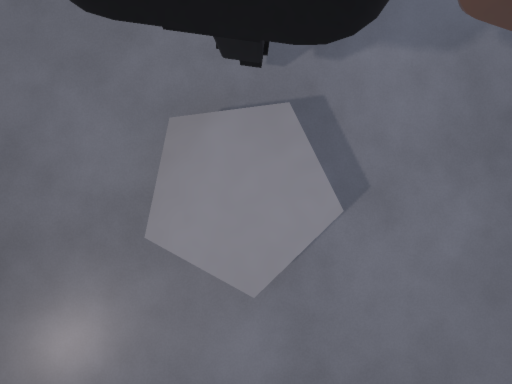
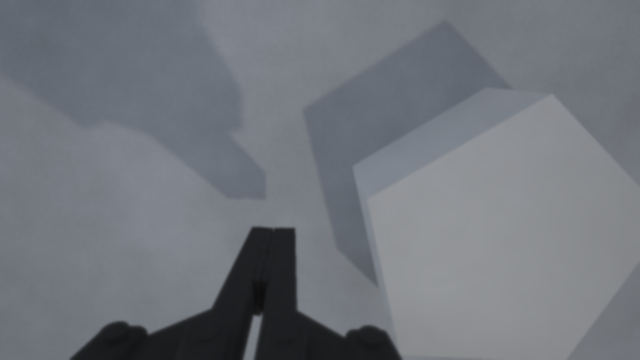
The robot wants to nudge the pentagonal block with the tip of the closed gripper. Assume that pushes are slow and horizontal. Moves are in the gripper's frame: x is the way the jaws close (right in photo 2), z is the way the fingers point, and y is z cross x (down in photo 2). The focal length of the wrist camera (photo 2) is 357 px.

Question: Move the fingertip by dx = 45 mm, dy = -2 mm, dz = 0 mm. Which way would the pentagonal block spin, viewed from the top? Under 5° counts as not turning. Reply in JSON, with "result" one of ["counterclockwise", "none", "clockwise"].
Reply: {"result": "none"}

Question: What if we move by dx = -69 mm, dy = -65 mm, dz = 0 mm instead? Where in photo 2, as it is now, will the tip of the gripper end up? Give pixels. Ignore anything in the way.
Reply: (3, 2)
